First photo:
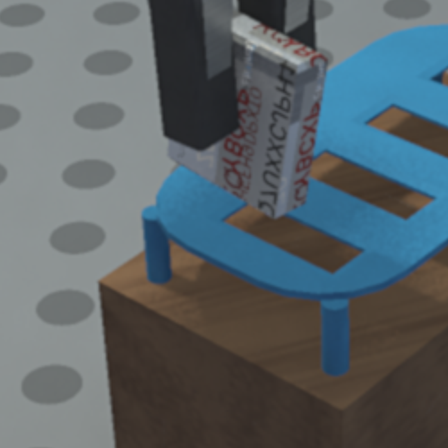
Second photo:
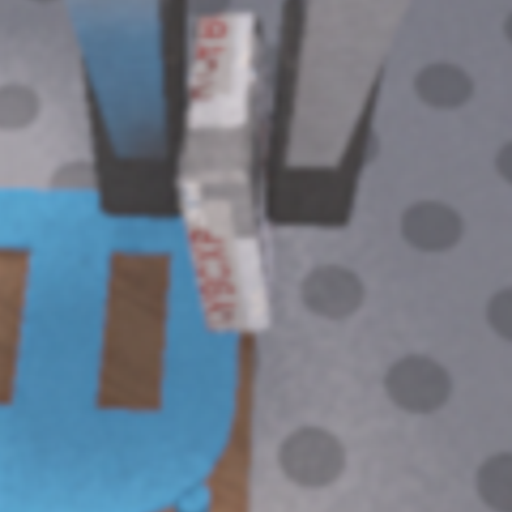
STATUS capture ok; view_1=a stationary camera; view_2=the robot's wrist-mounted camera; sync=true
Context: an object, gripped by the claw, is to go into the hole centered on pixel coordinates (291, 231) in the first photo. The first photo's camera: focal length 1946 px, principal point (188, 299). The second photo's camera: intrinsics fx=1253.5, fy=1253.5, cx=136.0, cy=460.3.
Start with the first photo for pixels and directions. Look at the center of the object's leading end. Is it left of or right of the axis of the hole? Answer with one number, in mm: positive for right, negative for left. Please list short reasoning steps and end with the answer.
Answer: Leading end at (234, 183), hole at (291, 231)
Gap along the axis ≈ 19.3 mm
Pushed straight in, it lands at (238, 271)
Its miss has a component of 54.3 px left
Scale that way ≈ 5.41 px/mm
Offset = 54.3 / 5.41 = 10.0 mm
Answer: -10.0
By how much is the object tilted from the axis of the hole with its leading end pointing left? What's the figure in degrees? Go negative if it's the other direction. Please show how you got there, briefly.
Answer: Leading end at (234, 183)
20 mm back along its center line: (248, 83)
If it were straight, that would be at (230, 86)
The difference has a component of 18.1 px right
At about 5.86 px/mm, that's 18.1 / 5.86 = 3.1 mm
Its top leans asin(3.1 / 20) = 9° that way, so its leading end points left
Answer: 9
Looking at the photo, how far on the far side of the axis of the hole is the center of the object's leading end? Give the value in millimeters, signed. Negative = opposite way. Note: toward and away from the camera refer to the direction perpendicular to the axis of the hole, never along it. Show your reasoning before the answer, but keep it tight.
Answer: The first photo: leading end at (234, 183), hole at (291, 231)
The second photo: leading end at (244, 254), hole at (134, 325)
Let g be the gap along the axis, d the offset away from the first photo's camera, and s the offset to the right in the first photo
s ≈ -10.0 mm
In the first photo it looks 8.7 mm out along the axis: 0.81 g + 0.58 d + 0.01 s = 8.7
In the second photo it looks 8.4 mm out along the axis: 0.51 g - 0.49 d + 0.71 s = 8.4
Solving: g = 19.2 mm, d = -11.6 mm
Answer: -11.6
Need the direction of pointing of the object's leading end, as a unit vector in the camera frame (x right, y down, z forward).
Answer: [-0.10, 0.82, 0.56]
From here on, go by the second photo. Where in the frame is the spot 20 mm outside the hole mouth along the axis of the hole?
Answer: (129, 250)
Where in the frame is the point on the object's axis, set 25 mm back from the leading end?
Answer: (224, 121)
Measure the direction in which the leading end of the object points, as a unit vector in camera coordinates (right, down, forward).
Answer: [0.17, 0.49, 0.86]
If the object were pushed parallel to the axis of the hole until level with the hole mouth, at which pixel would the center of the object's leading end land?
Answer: (239, 326)
